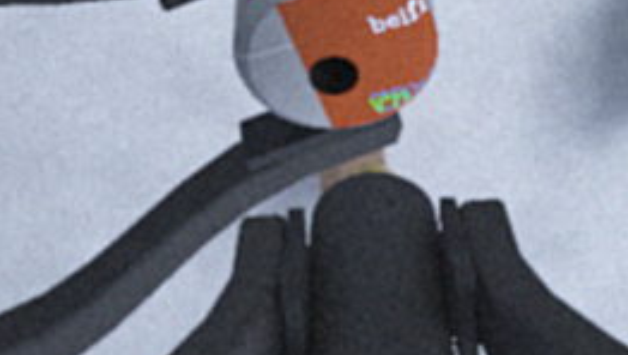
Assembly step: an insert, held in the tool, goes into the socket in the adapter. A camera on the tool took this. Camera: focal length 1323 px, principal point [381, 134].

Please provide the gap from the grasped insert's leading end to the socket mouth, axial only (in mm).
26.3 mm
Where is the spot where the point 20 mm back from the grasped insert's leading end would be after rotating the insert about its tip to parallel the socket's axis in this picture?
[378, 288]
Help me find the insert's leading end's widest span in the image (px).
51 px
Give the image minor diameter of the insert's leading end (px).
42 px
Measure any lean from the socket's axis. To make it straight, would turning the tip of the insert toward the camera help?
Yes
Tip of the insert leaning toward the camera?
No
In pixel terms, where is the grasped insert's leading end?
[371, 182]
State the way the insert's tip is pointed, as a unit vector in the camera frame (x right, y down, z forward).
[-0.04, -0.55, 0.83]
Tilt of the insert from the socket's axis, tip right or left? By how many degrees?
0°
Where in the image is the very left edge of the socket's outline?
[307, 77]
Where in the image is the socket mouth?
[333, 75]
